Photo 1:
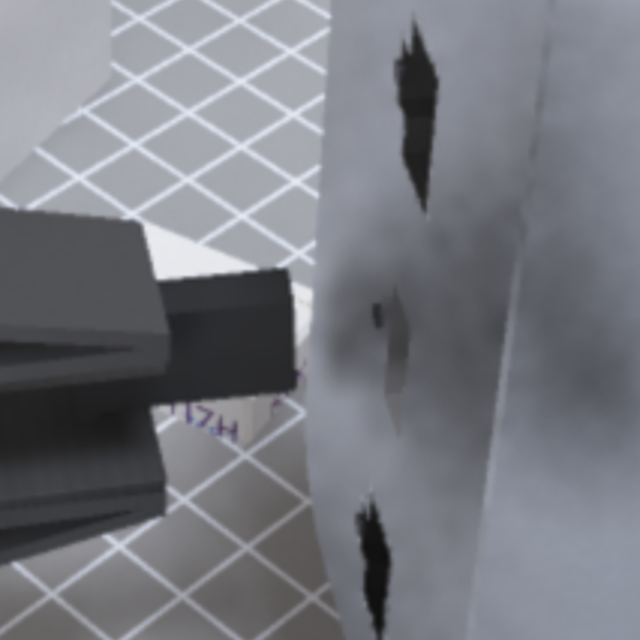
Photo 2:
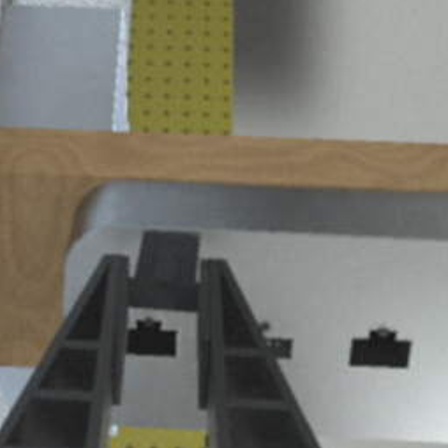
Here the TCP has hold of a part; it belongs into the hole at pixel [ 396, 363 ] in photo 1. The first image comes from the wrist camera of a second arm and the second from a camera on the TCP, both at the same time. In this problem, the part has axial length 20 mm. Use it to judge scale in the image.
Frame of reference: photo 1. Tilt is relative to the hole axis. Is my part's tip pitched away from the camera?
No.
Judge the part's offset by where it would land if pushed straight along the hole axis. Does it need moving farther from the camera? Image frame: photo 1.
No.
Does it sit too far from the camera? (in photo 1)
Yes.
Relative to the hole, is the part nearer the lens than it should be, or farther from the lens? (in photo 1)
Farther
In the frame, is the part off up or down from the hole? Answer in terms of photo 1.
up
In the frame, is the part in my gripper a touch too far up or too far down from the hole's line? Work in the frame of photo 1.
up
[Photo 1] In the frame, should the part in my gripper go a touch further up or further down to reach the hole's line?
down
